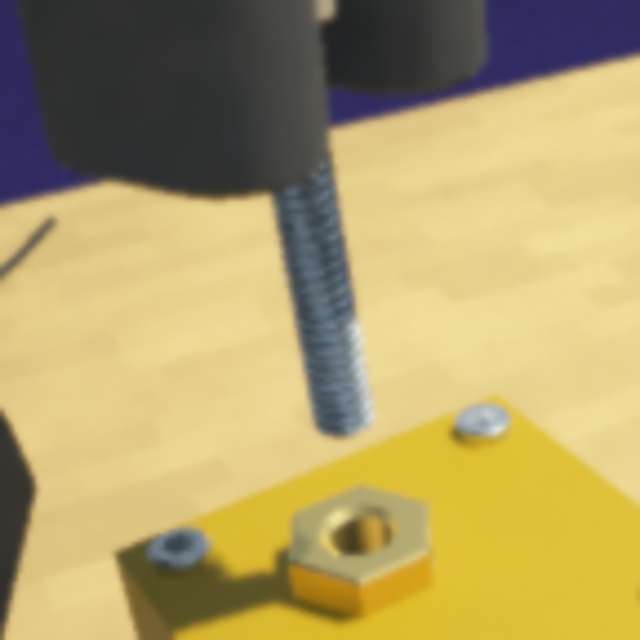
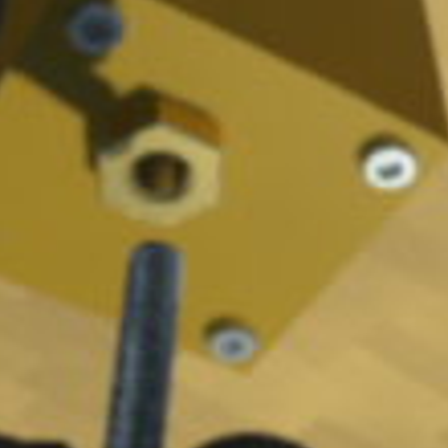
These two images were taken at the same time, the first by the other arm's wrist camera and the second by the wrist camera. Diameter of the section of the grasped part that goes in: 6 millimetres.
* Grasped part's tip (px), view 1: [343, 422]
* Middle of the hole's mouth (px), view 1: [359, 529]
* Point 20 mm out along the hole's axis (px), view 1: [336, 360]
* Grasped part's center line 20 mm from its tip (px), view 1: [311, 236]
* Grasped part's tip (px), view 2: [156, 258]
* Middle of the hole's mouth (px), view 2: [160, 177]
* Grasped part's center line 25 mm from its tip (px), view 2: [134, 441]
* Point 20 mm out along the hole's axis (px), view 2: [155, 304]
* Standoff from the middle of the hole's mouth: 13.2 mm
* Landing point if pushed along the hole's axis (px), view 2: [159, 177]
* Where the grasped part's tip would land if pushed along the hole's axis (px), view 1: [358, 530]
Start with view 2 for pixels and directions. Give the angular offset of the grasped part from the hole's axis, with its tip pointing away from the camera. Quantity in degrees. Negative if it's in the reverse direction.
0
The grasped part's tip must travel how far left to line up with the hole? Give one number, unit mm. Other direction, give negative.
-0.1
